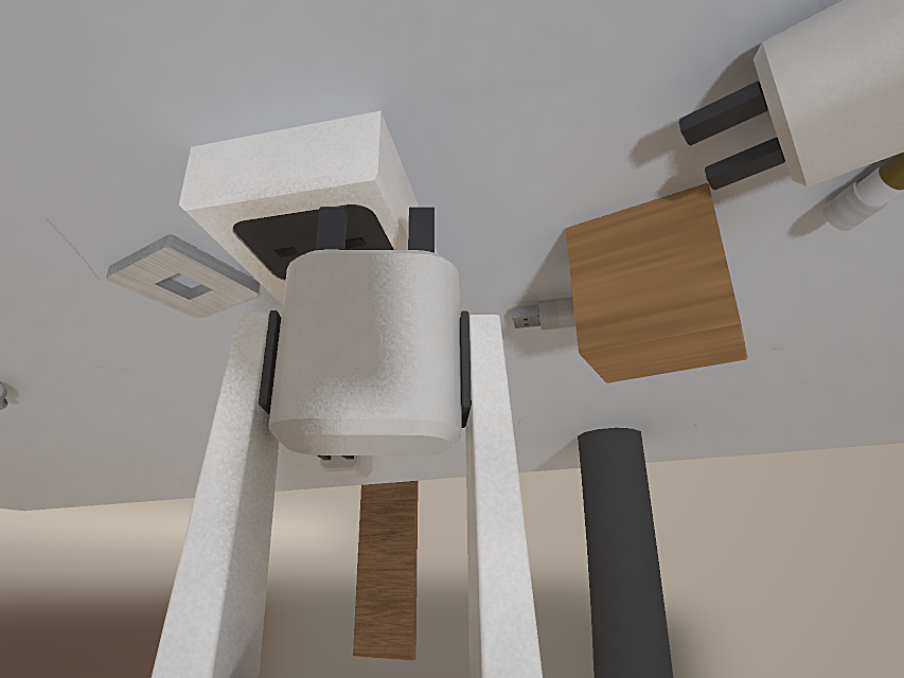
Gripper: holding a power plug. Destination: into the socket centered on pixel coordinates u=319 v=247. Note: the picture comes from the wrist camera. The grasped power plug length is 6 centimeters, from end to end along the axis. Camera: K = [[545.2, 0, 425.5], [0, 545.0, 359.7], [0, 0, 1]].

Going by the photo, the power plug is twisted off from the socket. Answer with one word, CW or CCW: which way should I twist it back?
CCW
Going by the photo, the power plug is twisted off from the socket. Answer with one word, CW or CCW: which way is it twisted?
CW
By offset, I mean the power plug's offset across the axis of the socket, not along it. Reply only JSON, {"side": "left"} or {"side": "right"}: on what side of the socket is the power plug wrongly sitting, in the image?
{"side": "right"}
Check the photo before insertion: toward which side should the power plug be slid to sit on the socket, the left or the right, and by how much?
The left, 15 mm
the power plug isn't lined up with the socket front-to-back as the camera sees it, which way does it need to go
back, away from the camera
